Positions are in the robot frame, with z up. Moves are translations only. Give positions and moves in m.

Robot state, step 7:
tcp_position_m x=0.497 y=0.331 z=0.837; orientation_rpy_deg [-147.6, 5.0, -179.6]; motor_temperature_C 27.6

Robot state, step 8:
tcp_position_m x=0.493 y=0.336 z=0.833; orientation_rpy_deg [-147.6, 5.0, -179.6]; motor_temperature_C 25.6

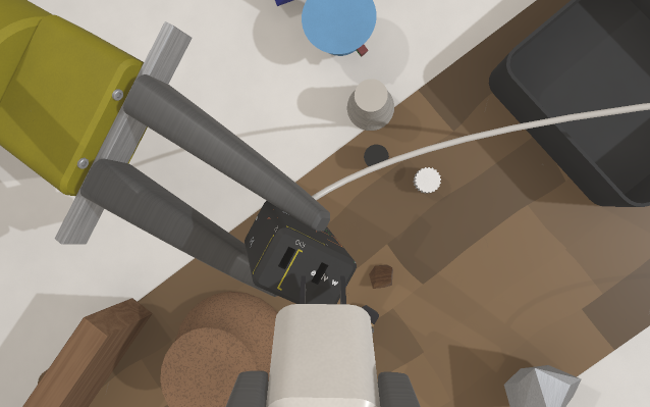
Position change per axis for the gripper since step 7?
x=-0.004 y=0.005 z=-0.004
